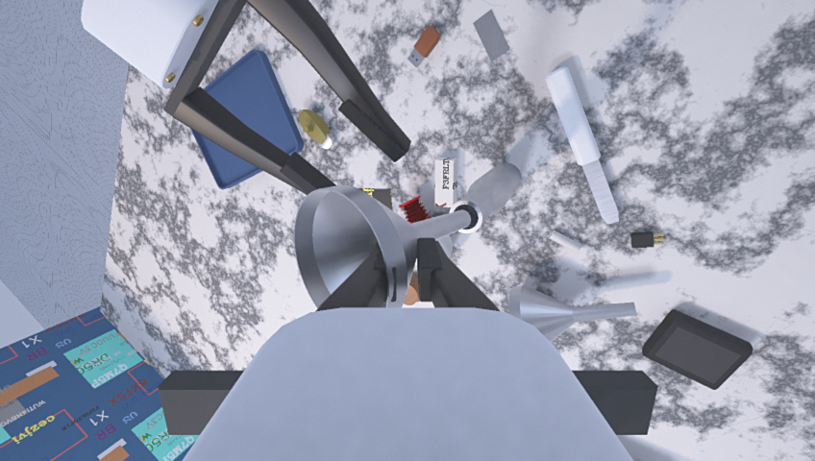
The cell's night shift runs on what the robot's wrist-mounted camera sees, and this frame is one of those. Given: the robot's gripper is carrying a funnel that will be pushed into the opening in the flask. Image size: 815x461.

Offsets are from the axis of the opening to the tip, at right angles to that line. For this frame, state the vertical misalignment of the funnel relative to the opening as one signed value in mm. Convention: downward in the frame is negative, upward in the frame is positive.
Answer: +2 mm
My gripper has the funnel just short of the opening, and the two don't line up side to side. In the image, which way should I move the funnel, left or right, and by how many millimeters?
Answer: Left, 1 mm
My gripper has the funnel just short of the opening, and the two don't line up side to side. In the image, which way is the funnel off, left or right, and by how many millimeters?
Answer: Right, 1 mm
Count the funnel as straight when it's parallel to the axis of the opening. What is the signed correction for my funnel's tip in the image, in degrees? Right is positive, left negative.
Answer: -17°
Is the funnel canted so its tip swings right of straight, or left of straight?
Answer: Right
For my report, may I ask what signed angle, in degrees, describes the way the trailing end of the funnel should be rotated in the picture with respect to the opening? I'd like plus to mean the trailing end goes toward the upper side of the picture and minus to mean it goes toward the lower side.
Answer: -2°
